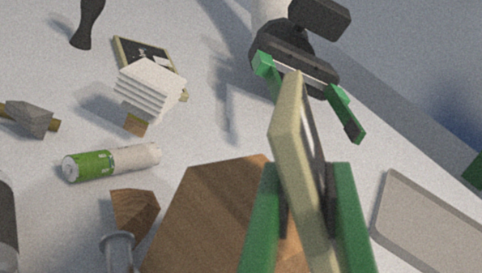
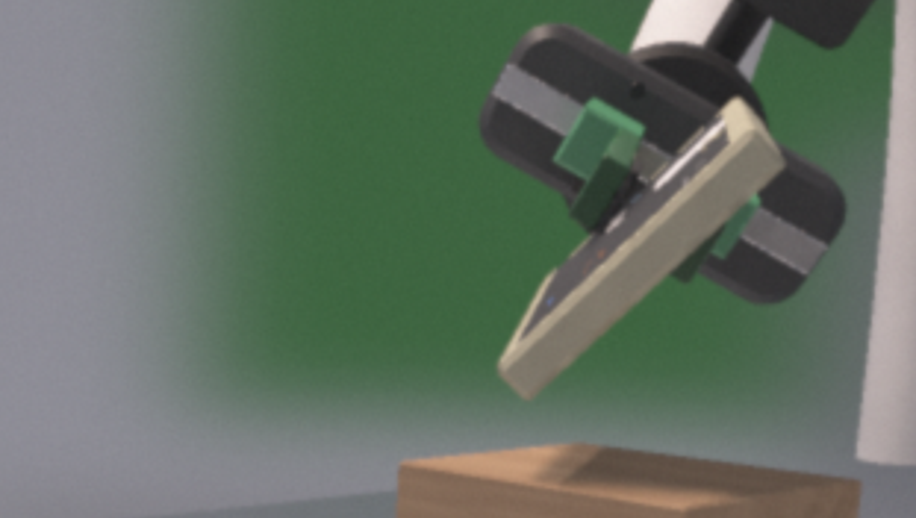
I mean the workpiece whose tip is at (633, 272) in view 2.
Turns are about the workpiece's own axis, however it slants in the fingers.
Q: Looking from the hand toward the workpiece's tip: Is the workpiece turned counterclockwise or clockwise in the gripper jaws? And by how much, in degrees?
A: 15° counterclockwise
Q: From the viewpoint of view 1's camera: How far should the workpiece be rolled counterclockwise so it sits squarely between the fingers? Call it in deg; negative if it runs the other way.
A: -15
